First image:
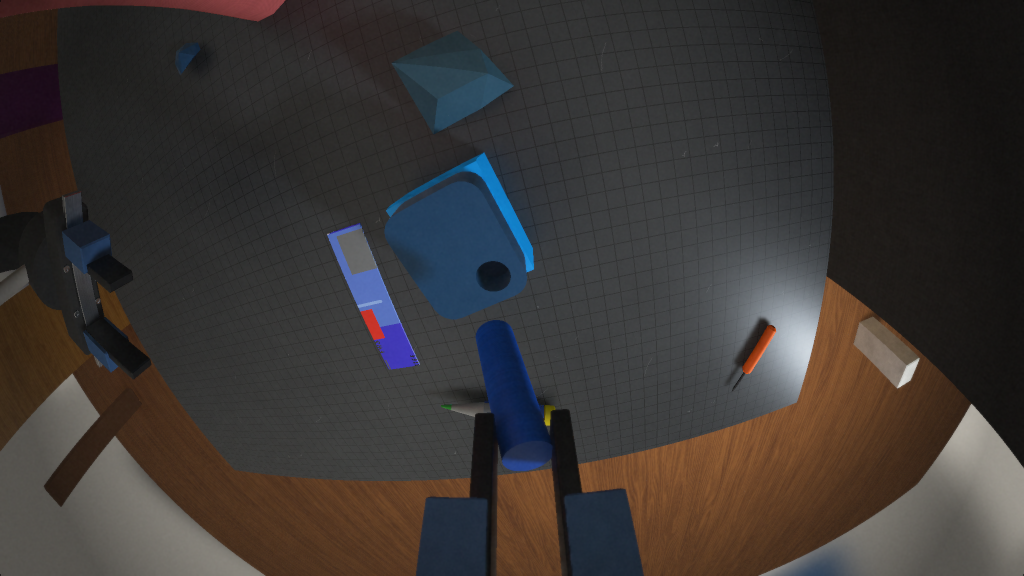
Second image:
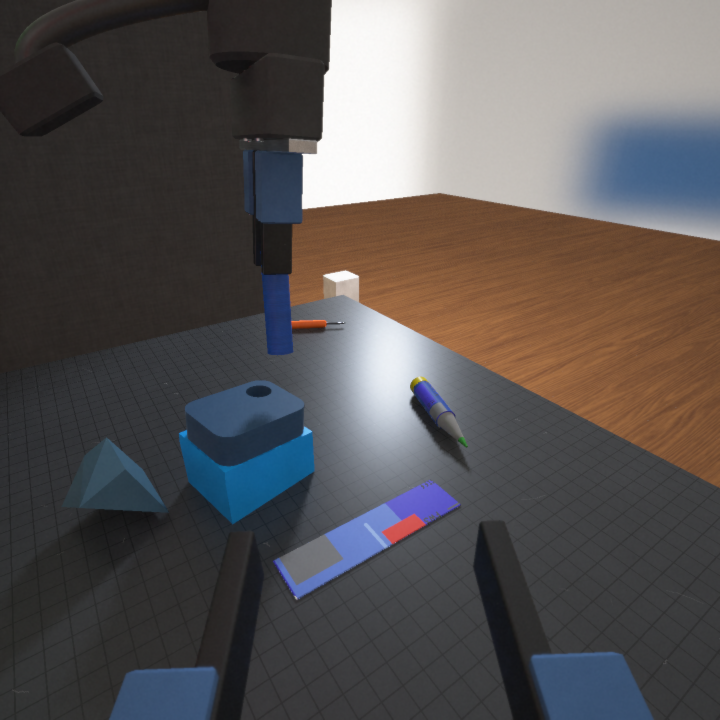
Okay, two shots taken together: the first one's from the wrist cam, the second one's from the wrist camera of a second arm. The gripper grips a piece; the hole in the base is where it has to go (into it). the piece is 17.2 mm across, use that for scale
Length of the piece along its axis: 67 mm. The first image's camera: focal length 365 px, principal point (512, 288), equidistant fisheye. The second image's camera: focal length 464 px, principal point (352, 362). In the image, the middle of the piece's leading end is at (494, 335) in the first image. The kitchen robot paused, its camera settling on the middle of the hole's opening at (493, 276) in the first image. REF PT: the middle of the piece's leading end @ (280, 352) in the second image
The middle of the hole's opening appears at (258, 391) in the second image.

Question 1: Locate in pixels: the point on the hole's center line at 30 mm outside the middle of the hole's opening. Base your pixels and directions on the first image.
(491, 311)
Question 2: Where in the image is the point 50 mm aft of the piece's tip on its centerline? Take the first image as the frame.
(517, 419)
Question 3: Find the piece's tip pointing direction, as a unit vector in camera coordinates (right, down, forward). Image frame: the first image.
[-0.20, -0.48, 0.85]
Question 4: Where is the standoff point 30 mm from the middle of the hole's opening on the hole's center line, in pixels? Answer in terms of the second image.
(258, 350)
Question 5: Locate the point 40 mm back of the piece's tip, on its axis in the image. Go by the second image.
(276, 292)
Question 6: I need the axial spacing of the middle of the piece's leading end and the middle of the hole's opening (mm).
27 mm
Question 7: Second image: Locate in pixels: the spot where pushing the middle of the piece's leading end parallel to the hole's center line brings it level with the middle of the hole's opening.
(280, 388)
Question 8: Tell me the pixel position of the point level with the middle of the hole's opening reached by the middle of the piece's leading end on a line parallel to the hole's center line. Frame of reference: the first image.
(495, 302)
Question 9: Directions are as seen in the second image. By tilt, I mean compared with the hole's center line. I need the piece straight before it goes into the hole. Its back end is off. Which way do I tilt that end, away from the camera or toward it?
Toward the camera.
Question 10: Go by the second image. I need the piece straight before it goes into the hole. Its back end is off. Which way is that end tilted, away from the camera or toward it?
Away from the camera.
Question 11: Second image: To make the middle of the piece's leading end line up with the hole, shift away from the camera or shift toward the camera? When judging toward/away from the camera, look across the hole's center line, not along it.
toward
